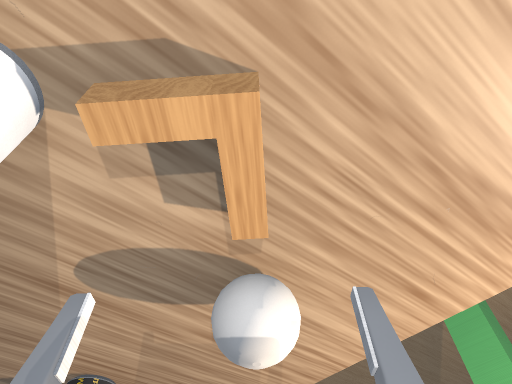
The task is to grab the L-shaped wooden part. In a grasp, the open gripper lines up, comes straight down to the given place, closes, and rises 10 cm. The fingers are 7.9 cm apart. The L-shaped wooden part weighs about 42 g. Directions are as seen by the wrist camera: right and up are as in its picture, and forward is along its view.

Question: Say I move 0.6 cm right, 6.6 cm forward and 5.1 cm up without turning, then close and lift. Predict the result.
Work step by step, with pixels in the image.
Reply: Open fingertips: (166, 154) and (326, 150)
Their height above the table: 1.6 cm
Way in: clear.
The fingers overlap it by 0.7 cm from their tips.
Width at the pads: 2.0 cm
Once gripped, the pads press on it head-on.
Weight: about 42 g
Center of mass: (211, 144), 1.6 cm horizontally from the middle of where it's gripped
The pads can hold that.
Answer: It's held firmly, and lifts cleanly.

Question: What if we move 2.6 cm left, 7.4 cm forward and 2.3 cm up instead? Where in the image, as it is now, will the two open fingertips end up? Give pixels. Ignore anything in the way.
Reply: (109, 209) and (262, 206)

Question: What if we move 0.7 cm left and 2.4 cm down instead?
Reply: (69, 376) and (327, 370)

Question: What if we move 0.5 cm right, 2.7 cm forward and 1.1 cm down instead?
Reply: (139, 304) and (344, 299)

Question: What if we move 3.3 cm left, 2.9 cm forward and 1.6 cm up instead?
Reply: (43, 232) and (245, 227)

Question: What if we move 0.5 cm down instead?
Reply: (93, 314) and (351, 308)

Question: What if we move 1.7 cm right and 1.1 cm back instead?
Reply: (134, 309) and (423, 302)
